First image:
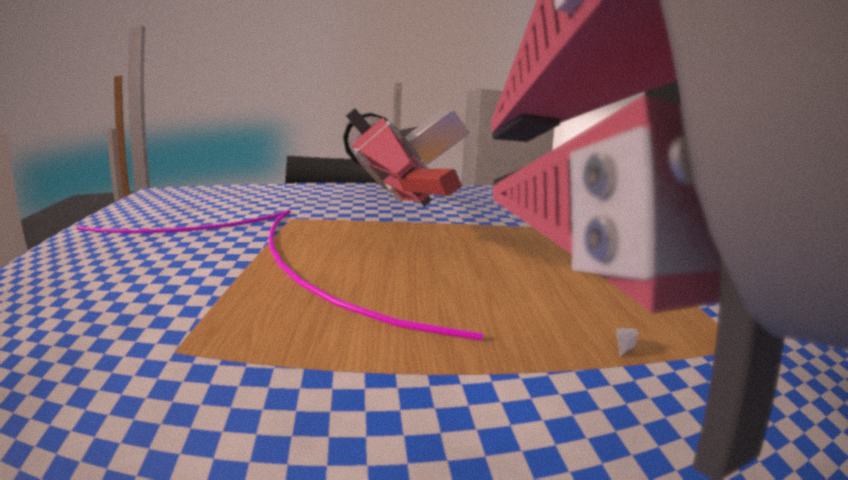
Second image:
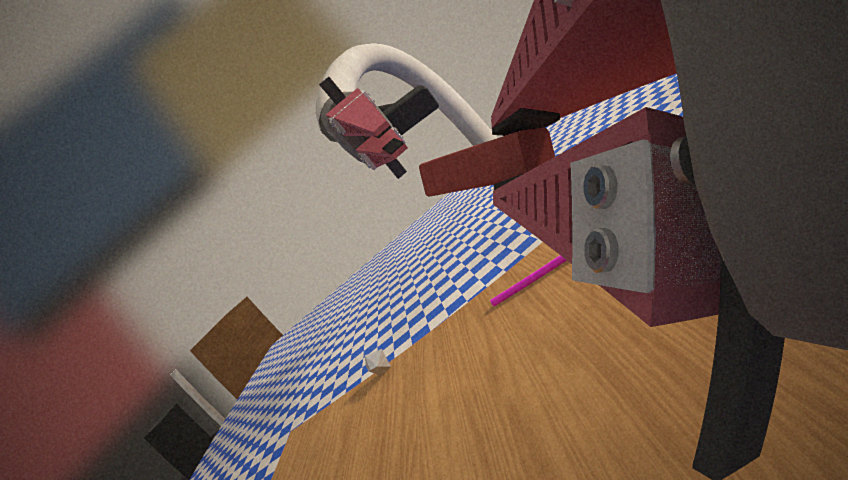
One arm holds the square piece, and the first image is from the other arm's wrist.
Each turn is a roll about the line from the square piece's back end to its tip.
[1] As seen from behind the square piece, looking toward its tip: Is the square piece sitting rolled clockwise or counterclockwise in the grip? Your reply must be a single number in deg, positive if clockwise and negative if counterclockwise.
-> -16

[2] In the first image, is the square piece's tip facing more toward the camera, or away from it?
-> toward
